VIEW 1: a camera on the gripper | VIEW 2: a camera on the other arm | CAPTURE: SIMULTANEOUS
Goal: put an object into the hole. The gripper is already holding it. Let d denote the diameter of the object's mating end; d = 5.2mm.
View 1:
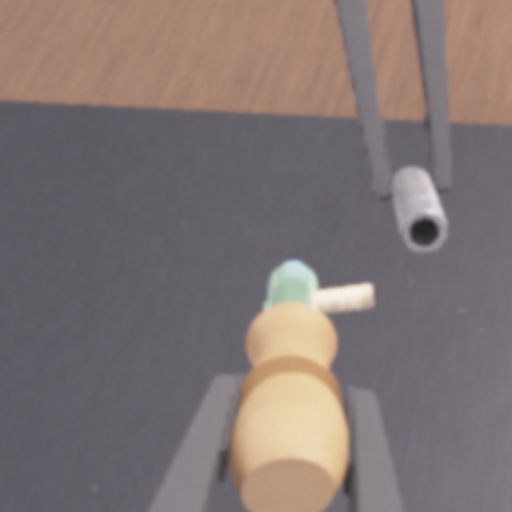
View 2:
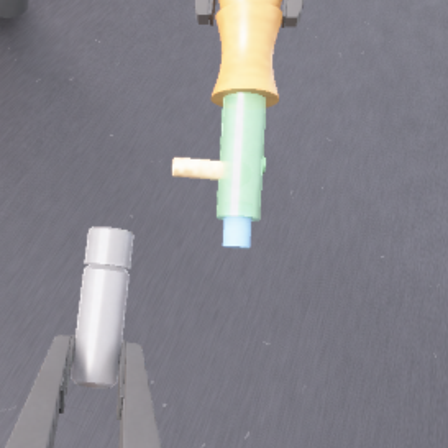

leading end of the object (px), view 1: (293, 274)
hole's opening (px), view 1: (424, 232)
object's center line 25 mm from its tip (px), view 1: (291, 332)
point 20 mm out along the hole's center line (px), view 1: (437, 277)
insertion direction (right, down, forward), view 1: [0.00, -0.36, 0.93]
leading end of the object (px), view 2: (236, 247)
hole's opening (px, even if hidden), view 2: (111, 230)
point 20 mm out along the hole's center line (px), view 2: (123, 126)
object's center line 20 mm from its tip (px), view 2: (242, 146)
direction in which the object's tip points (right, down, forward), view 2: [-0.07, 0.99, -0.10]
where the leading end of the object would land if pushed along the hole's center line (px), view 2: (236, 248)
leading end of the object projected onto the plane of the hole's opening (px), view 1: (293, 273)
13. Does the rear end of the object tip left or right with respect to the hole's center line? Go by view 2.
left
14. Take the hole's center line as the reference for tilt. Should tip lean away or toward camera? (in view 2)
toward
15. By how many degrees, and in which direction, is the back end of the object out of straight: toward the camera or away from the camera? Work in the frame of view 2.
3°, toward the camera
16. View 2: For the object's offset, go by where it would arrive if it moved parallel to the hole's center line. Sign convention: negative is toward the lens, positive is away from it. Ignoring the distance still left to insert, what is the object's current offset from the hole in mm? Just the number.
7.6
